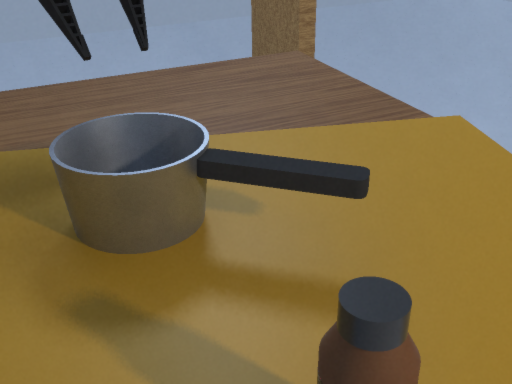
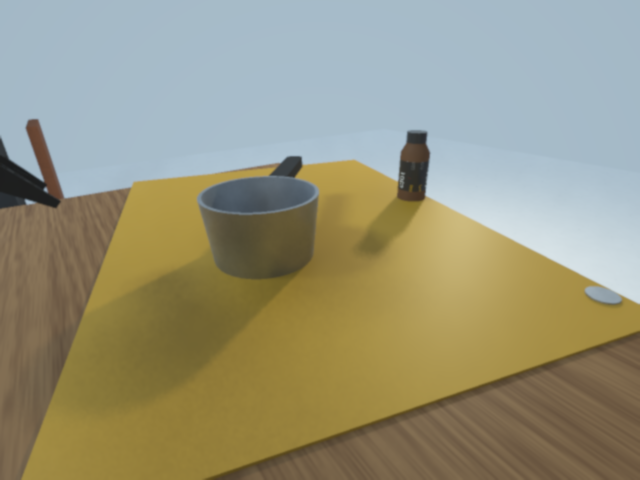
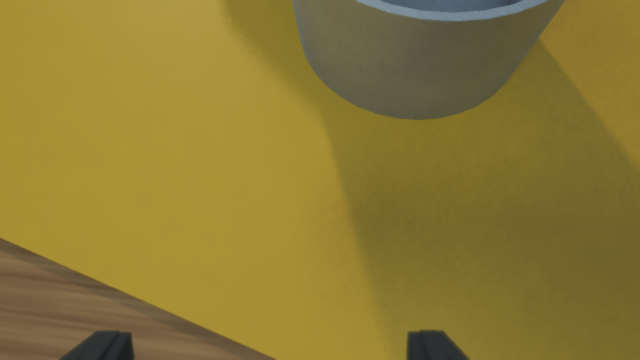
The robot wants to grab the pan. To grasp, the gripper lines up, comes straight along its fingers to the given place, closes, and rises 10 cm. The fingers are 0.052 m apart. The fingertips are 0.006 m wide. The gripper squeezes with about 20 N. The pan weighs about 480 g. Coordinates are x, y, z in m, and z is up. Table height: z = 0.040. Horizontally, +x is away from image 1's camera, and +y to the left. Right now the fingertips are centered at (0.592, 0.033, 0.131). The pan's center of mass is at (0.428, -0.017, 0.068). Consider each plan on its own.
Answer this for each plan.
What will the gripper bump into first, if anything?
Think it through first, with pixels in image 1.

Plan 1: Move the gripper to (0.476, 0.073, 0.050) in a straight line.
Path of the gripper's tip: (117, 53) to (54, 182)
Height above the table: 0.091 m to 0.010 m
Nothing is in the way.
Answer: Nothing

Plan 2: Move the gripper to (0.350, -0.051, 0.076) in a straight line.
Path of the gripper's tip: (117, 53) to (176, 232)
Height above the table: 0.091 m to 0.036 m
After 0.106 m, a finger hits the pan at (104, 116).
Answer: The pan

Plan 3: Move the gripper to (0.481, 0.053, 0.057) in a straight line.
Path of the gripper's tip: (117, 53) to (78, 171)
Height above the table: 0.091 m to 0.017 m
Nothing is in the way.
Answer: Nothing
